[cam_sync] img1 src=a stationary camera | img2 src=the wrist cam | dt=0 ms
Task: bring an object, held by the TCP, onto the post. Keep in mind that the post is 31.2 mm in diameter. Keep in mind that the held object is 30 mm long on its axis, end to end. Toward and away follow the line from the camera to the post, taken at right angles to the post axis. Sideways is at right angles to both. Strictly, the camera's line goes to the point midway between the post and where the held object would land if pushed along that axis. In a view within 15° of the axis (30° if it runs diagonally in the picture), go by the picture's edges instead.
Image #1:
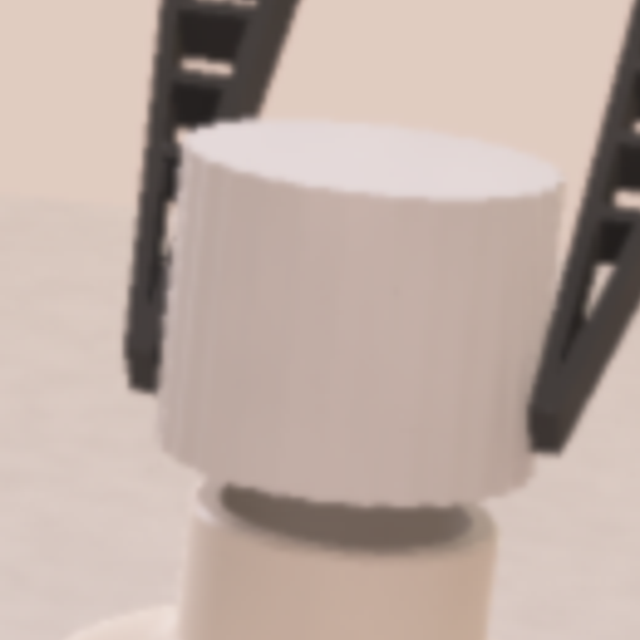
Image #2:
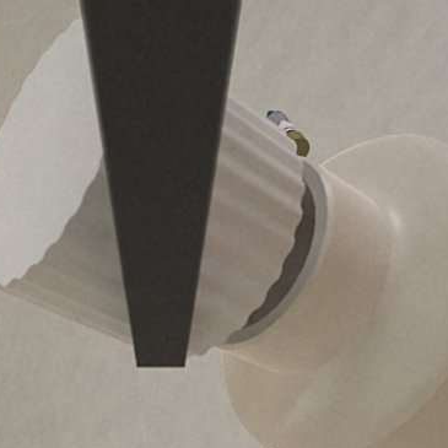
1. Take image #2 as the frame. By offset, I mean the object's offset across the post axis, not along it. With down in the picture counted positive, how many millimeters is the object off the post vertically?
1.7 mm

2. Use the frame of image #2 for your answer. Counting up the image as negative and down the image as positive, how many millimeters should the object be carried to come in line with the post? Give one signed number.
-1.7 mm

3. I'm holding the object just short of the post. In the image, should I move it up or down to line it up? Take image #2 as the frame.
up

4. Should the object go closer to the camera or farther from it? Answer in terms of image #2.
Closer
